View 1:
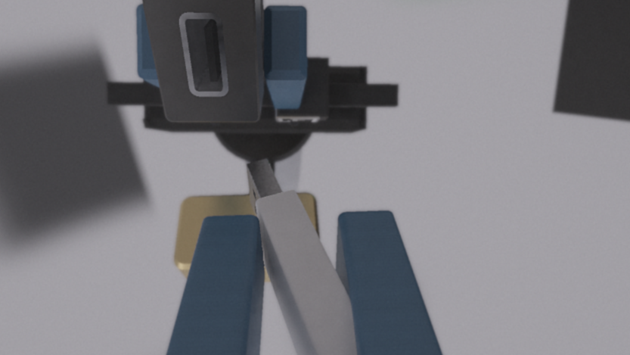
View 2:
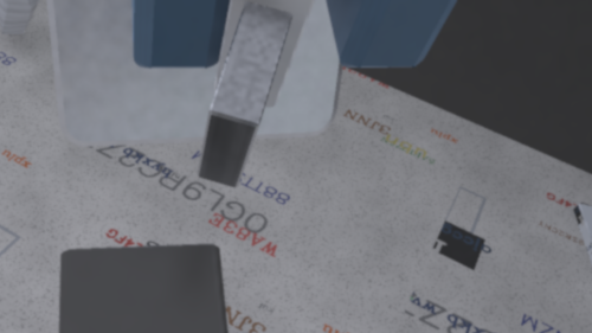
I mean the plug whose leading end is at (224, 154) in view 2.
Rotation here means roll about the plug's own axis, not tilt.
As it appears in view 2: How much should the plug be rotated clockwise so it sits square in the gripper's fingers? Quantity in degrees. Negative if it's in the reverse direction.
2
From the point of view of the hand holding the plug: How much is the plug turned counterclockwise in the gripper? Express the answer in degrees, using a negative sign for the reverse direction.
-2
